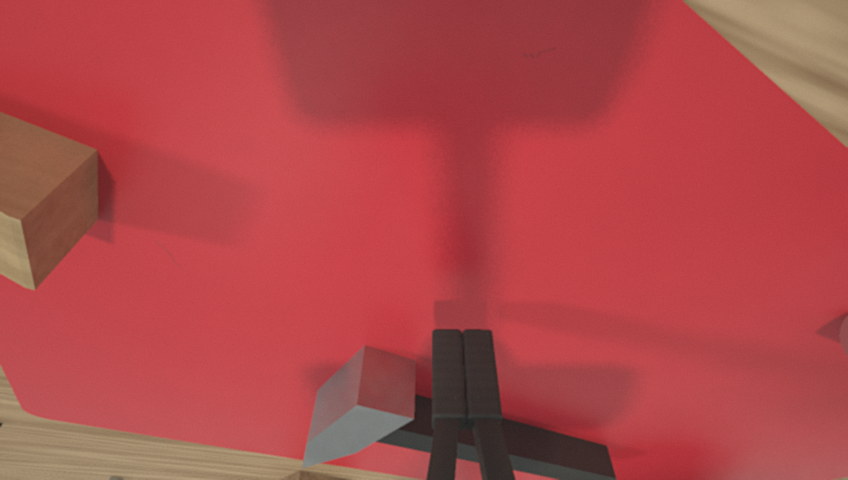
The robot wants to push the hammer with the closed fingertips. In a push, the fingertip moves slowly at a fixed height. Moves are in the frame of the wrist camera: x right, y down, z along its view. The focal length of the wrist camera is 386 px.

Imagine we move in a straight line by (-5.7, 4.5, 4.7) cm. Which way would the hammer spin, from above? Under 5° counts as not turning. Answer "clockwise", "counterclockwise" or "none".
counterclockwise
